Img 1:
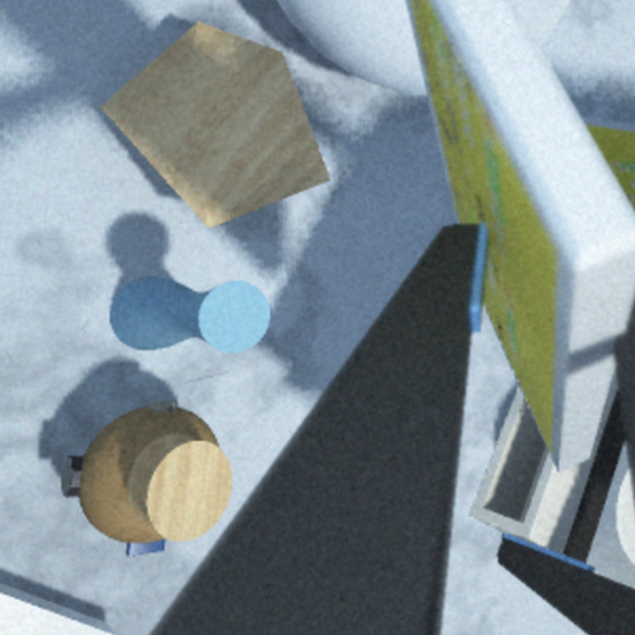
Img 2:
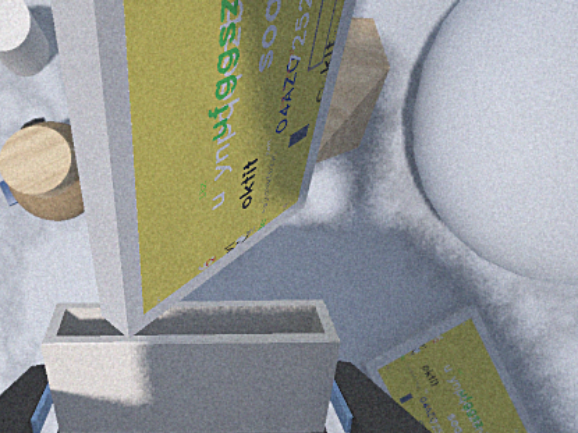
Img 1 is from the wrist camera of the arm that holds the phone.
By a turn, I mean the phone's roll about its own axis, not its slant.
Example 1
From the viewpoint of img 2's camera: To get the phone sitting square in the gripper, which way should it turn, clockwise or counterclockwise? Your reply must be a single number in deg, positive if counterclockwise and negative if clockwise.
-23.8
